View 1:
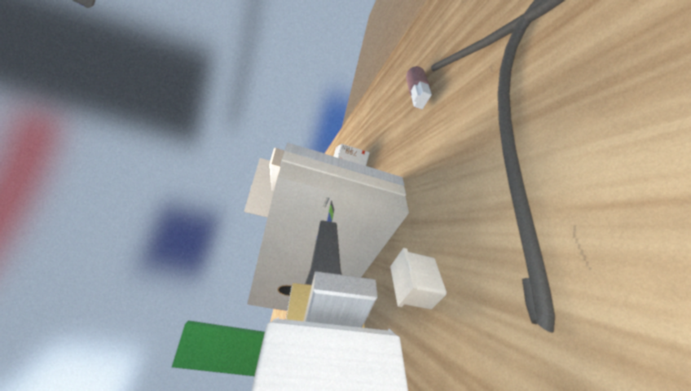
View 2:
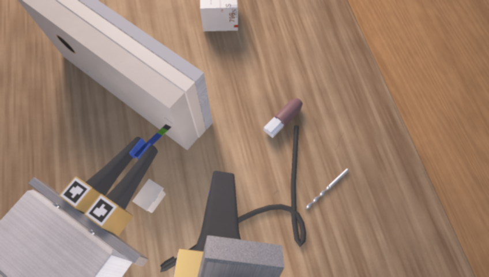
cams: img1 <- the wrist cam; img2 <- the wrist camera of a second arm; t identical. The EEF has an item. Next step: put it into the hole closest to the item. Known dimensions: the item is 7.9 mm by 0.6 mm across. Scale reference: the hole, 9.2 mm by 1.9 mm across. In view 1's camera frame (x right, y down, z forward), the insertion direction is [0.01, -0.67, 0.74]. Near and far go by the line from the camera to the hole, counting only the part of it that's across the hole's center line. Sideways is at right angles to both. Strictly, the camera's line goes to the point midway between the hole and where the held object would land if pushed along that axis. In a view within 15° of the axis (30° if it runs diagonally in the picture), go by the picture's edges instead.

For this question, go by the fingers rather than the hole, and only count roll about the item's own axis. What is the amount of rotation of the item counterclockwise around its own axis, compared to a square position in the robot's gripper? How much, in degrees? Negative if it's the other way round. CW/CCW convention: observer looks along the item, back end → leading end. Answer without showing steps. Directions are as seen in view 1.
23

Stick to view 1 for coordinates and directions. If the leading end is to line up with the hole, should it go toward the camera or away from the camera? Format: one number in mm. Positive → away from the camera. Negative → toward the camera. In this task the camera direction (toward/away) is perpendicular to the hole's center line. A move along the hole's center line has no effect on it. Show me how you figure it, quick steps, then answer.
View 1: leading end at (332, 205), hole at (326, 202)
View 2: leading end at (168, 125), hole at (167, 120)
Let g be the gap along the axis, d the offset away from view 1's camera, and s the offset to the right in view 1
s ≈ 4.2 mm
In view 1 it looks 0.9 mm out along the axis: 0.7 g + 0.72 d - 0.01 s = 0.9
In view 2 it looks 2.8 mm out along the axis: 0.98 g + 0.13 d + 0.16 s = 2.8
Solving: g = 2.3 mm, d = -0.9 mm
Answer: 0.9

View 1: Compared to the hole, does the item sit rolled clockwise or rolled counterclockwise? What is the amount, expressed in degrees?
Counterclockwise, 30°

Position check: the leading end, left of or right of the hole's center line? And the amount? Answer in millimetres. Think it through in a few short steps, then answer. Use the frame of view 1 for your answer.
Leading end at (332, 205), hole at (326, 202)
Gap along the axis ≈ 2.3 mm
Pushed straight in, it lands at (332, 202)
Its miss has a component of 6.8 px right
Scale that way ≈ 1.6 px/mm
Offset = 6.8 / 1.6 = 4.2 mm
Answer: Right, 4.2 mm
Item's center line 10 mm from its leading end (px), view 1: (330, 216)
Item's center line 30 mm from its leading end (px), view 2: (140, 152)
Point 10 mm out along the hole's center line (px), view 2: (159, 129)
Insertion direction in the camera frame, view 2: [0.61, -0.74, 0.30]
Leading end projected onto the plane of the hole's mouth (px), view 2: (170, 123)
